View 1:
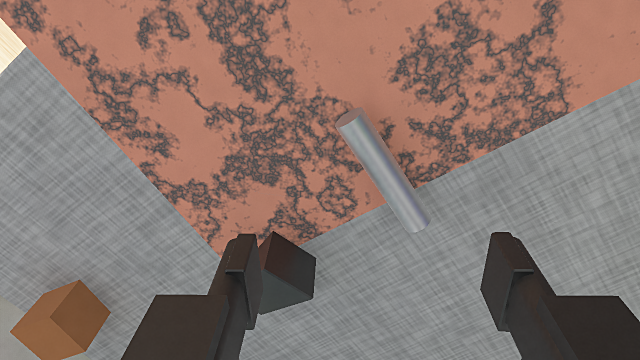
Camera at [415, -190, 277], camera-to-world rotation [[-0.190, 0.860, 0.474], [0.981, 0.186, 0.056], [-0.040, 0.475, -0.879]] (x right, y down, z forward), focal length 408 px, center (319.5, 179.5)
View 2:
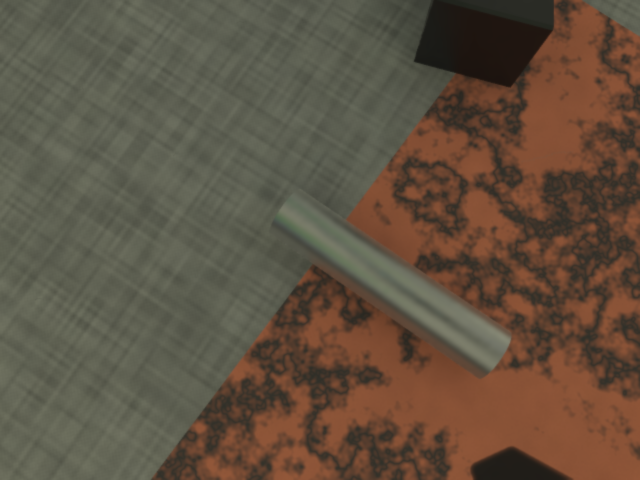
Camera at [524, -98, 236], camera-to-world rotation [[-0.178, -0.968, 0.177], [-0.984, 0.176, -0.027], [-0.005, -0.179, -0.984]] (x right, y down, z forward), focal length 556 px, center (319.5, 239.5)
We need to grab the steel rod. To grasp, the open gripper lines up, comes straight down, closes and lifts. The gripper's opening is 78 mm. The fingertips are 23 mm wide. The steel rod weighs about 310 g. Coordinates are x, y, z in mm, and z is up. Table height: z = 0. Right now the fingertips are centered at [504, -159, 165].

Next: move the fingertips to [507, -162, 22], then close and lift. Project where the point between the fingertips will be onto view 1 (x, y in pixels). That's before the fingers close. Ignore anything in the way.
[351, 123]

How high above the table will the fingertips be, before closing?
22 mm

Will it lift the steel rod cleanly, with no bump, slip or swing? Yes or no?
No

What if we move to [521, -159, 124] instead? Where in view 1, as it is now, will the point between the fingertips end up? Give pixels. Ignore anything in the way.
[355, 231]

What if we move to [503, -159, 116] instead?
[363, 190]
